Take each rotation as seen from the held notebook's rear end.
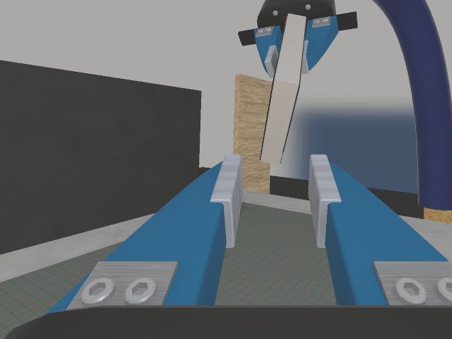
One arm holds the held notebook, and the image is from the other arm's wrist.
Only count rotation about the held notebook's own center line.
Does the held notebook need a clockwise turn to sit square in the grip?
Yes
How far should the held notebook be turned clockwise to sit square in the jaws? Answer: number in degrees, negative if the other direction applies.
22.7
